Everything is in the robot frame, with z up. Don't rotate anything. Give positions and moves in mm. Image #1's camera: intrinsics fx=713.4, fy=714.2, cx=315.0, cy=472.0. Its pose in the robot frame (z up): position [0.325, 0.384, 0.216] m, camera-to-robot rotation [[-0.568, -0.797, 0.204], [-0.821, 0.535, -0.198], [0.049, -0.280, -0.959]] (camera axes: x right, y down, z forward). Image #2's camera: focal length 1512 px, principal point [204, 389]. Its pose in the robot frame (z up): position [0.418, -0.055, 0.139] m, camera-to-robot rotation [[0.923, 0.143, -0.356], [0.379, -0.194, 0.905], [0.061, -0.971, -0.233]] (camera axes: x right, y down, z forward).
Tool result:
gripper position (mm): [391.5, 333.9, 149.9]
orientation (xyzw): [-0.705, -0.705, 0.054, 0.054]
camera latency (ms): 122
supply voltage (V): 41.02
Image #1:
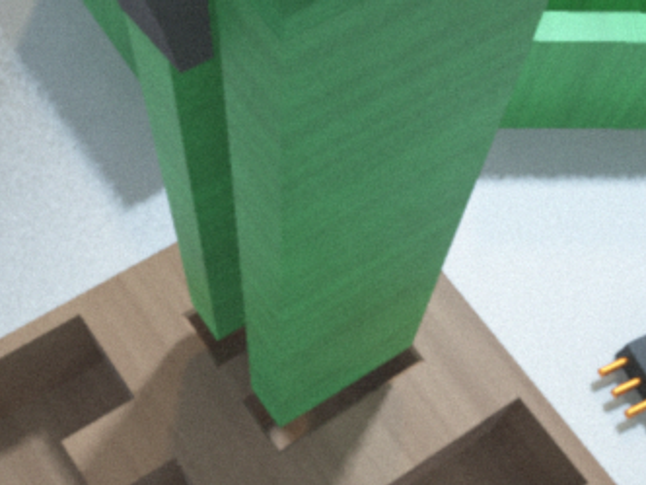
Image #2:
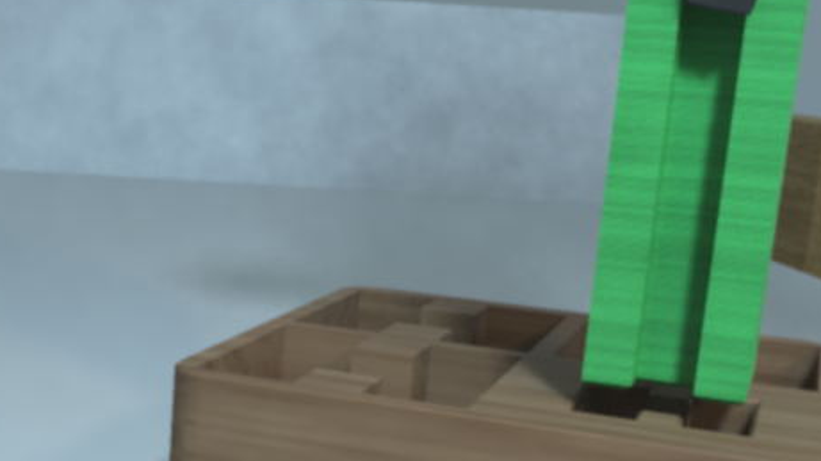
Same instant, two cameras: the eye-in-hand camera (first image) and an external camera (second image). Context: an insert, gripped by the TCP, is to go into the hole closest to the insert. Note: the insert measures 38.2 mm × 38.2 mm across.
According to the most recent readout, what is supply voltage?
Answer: 41.02 V
